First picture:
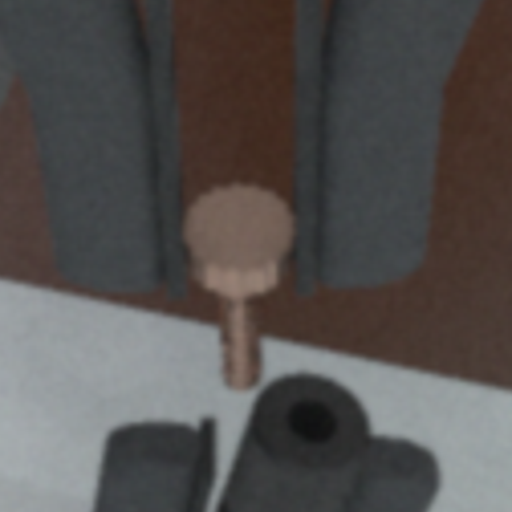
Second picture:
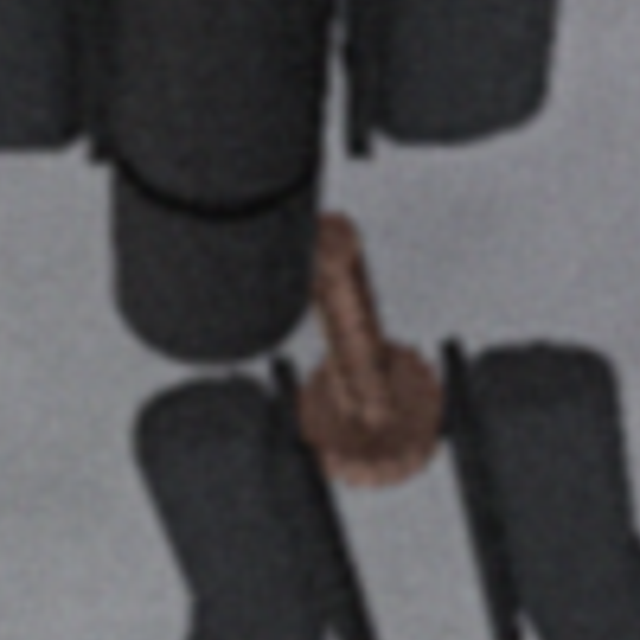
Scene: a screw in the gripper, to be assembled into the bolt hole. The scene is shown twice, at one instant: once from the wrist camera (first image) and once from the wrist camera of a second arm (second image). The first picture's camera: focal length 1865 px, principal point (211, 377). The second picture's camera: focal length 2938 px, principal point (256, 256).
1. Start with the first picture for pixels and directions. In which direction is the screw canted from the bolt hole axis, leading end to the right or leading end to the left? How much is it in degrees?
Right, 11°
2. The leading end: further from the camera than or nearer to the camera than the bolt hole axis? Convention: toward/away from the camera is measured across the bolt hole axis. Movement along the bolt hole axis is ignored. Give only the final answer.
Further
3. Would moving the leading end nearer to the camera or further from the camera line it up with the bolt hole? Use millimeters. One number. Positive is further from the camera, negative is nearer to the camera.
-1
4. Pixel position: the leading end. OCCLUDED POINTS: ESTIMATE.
(242, 376)
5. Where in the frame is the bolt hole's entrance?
(312, 421)
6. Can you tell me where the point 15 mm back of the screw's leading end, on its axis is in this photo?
(239, 244)
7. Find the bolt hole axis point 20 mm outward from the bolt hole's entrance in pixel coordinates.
(383, 251)
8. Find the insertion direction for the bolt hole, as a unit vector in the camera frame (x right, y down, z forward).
[-0.17, 0.54, 0.82]
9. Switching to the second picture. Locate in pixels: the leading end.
(326, 235)
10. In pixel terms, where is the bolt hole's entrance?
(212, 288)
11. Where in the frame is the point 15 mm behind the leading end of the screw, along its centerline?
(372, 408)
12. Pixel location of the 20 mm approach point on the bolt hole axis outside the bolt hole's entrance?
(204, 519)
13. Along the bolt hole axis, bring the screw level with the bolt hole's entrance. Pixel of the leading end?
(327, 230)
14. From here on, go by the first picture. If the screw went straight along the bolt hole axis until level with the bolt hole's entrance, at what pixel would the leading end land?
(241, 378)
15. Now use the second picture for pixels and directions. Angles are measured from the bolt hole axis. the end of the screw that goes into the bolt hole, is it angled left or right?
left
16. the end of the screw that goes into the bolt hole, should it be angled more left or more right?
right
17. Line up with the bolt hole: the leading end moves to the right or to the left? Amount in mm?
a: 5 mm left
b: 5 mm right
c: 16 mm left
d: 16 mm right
a
